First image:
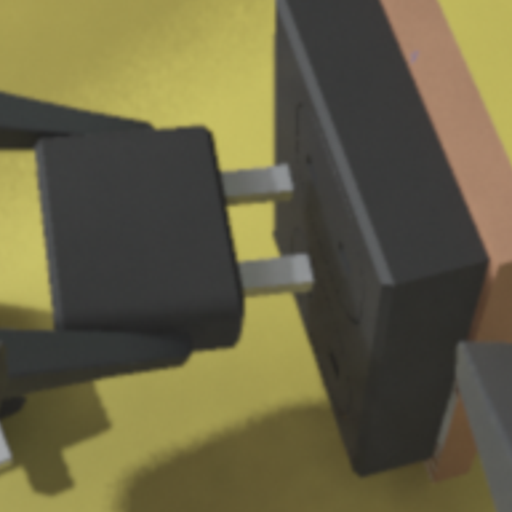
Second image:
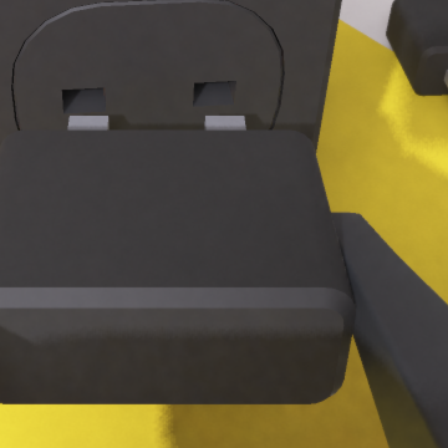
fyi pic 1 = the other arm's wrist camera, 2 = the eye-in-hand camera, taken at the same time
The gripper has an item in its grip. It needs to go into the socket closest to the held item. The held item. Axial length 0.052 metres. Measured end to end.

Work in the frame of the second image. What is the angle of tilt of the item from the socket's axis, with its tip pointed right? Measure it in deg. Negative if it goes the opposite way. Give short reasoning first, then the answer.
Tip at (156, 124)
50 mm back along its center line: (156, 343)
If it were straight, that would be at (201, 368)
The difference has a component of 38.9 px left
At about 8.25 px/mm, that's 38.9 / 8.25 = 4.7 mm
Its tail end leans asin(4.7 / 50) = 5° that way, so its tip points right
Answer: 5

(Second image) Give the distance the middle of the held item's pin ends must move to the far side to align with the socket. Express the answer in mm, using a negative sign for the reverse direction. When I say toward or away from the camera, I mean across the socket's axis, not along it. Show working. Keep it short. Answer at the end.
The second image: tip at (156, 124), socket at (149, 97)
The first image: tip at (301, 226), socket at (328, 214)
Let g be the gap along the axis, d the offset away from the second image's camera, and s the offset to the right in the second image
s ≈ 0.4 mm
In the second image it looks 4.6 mm out along the axis: 0.58 g + 0.81 d = 4.6
In the first image it looks 6.0 mm out along the axis: 0.98 g + 0.15 d - 0.12 s = 6.0
Solving: g = 6.0 mm, d = 1.4 mm
Answer: -1.4

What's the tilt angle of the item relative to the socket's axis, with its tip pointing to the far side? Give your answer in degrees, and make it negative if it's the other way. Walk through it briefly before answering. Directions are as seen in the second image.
If it were straight, the item would be seen about 38° from end-on
It's seen about 31° from end-on
Its tail end leans 38 - 31 = 7° to the near side, so its tip points to the far side
Answer: 7

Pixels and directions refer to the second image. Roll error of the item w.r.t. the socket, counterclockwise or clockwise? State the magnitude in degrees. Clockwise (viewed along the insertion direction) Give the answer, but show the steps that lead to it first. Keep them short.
Across its tip, its midline runs from (70, 124) to (243, 124)
Matched to the socket, that would run from (70, 123) to (243, 124)
So it's rolled about 0°
Answer: 0°

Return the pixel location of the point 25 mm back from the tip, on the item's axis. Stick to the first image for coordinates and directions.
(181, 238)

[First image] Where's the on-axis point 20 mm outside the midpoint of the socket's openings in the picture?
(234, 237)

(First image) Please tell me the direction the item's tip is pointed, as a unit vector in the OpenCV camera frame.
[0.98, -0.11, 0.14]

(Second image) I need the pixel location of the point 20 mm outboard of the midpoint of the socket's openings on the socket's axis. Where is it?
(163, 173)

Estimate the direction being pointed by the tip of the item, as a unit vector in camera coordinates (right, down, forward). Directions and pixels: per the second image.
[0.00, -0.59, 0.81]

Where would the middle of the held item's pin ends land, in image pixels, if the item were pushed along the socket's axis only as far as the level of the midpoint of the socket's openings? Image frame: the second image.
(153, 103)

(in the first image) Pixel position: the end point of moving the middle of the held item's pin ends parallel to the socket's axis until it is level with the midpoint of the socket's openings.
(328, 219)

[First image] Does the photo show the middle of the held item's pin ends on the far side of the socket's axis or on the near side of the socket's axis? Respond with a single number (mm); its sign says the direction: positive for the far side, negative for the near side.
0.8

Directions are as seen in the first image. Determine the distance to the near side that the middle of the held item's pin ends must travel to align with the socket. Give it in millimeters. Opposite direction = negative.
0.8
